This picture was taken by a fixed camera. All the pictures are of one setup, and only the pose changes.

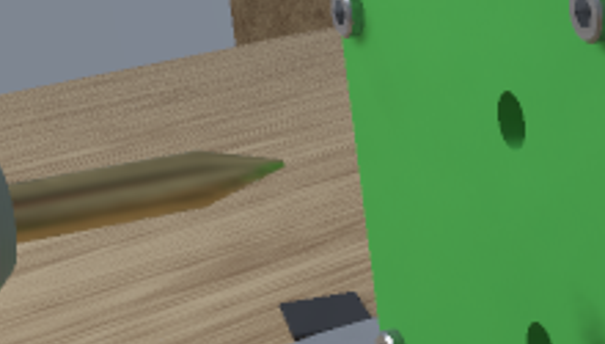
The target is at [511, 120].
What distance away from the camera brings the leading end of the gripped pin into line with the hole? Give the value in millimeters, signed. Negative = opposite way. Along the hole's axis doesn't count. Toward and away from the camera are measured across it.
0
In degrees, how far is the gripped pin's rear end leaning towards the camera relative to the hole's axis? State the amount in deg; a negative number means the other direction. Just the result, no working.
0
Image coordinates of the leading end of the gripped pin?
[282, 163]

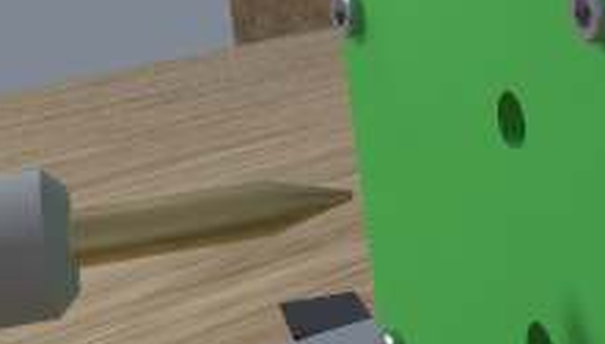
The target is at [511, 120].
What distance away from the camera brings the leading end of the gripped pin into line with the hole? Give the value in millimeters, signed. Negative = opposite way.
0
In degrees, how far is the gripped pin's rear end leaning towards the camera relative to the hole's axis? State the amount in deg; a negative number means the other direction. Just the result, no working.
-17
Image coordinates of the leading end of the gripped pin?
[353, 194]

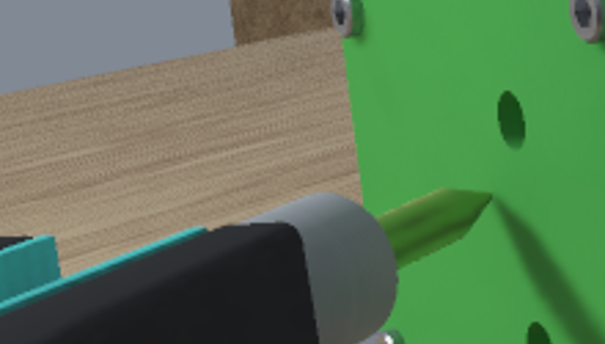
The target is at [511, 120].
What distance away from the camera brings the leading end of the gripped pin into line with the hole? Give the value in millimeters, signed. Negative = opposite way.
-8
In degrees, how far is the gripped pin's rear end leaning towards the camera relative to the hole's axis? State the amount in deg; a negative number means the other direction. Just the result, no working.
33
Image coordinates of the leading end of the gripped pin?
[489, 195]

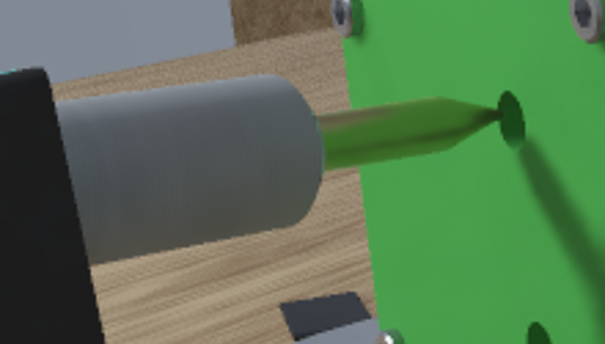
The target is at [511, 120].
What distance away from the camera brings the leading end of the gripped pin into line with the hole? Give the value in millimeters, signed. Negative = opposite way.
-2
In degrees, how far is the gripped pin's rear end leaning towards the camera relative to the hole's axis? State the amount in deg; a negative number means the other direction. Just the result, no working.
18
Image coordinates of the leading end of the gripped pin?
[500, 113]

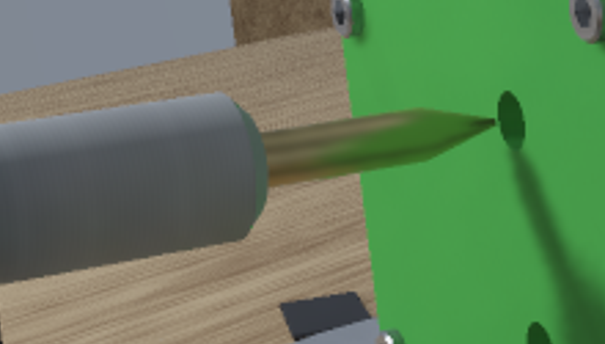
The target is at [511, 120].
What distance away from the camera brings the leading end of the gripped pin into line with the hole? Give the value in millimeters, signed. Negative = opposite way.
-2
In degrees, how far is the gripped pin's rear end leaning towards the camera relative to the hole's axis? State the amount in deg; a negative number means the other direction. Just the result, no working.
2
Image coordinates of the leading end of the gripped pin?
[494, 122]

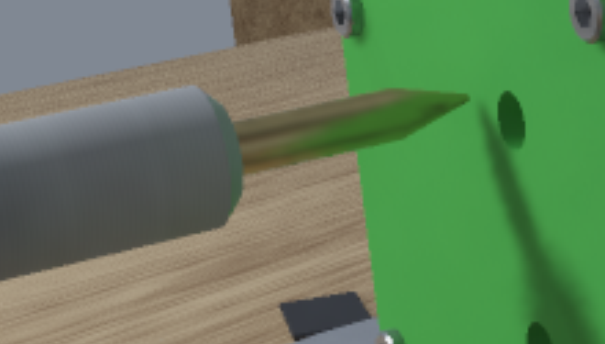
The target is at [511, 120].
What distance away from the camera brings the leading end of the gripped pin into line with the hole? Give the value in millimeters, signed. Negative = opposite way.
-7
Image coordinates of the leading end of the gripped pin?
[467, 97]

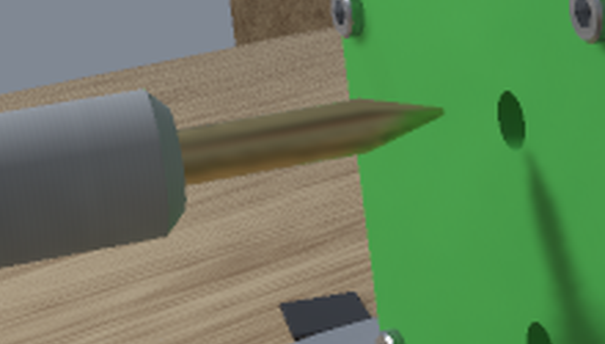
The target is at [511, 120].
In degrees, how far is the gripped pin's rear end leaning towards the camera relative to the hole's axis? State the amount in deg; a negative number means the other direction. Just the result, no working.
-9
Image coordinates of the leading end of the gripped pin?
[443, 111]

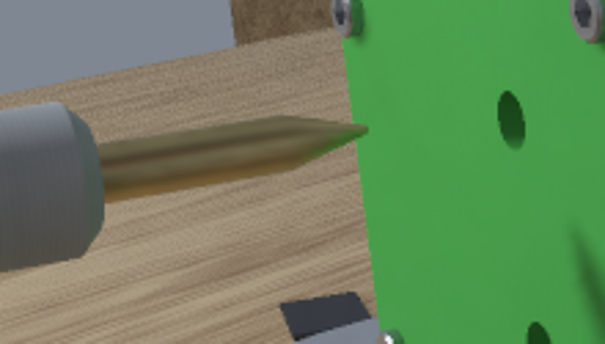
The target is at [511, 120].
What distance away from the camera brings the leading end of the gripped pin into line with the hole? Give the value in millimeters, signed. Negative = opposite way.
4
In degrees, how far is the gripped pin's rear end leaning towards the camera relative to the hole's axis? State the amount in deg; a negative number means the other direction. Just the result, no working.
-2
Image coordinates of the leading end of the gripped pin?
[367, 129]
